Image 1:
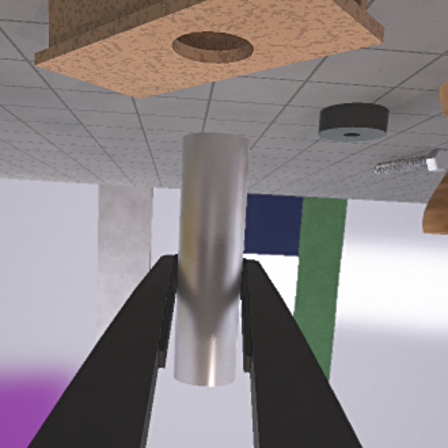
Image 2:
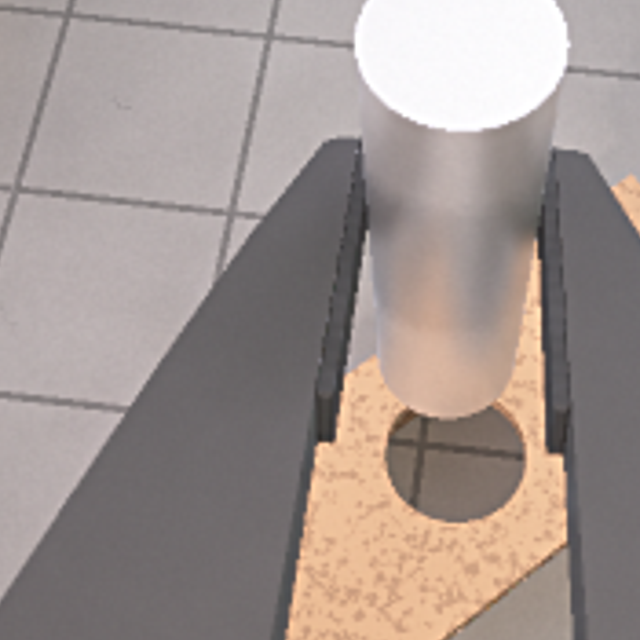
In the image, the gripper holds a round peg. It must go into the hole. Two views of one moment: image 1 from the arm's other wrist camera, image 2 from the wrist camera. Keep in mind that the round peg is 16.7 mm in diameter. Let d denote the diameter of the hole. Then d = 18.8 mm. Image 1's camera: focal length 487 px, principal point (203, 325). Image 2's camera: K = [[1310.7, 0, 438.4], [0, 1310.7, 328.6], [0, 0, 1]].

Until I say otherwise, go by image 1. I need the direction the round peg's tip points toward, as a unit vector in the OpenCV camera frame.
[0.05, -0.98, -0.18]
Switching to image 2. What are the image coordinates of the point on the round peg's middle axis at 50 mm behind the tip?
(457, 117)
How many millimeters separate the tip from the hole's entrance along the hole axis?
18.5 mm
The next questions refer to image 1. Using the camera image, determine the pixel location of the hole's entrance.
(212, 48)
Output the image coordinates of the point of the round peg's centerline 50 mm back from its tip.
(206, 338)
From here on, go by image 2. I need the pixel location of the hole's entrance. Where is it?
(455, 453)
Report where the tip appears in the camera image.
(446, 353)
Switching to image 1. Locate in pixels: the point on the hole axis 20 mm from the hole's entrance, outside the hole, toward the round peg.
(208, 140)
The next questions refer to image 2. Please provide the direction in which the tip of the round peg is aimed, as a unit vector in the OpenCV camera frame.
[-0.01, 0.42, 0.91]
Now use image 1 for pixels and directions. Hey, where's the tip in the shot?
(216, 139)
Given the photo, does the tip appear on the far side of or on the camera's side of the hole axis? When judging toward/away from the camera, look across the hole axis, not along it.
far side
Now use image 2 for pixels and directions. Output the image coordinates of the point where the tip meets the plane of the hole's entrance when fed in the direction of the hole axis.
(443, 409)
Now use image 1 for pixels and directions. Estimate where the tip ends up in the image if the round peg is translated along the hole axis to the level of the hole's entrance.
(220, 58)
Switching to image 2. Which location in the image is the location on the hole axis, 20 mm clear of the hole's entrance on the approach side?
(460, 396)
